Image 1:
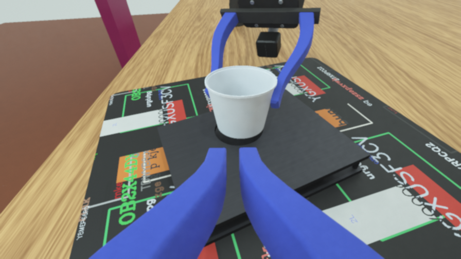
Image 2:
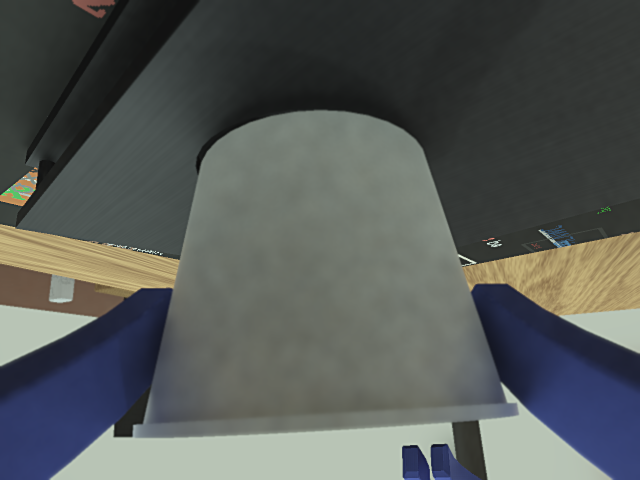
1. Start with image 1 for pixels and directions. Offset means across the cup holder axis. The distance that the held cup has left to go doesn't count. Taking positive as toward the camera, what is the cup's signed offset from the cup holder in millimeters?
-4 mm
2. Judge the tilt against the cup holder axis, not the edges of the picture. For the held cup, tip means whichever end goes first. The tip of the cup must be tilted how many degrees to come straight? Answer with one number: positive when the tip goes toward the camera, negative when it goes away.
-3°
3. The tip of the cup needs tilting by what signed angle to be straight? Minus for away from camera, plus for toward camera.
-3°
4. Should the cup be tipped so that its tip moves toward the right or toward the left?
Its tip should move toward the right.
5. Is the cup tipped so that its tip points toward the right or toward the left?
Its tip points toward the left.
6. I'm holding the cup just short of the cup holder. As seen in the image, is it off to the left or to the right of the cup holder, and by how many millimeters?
To the right, 2 mm
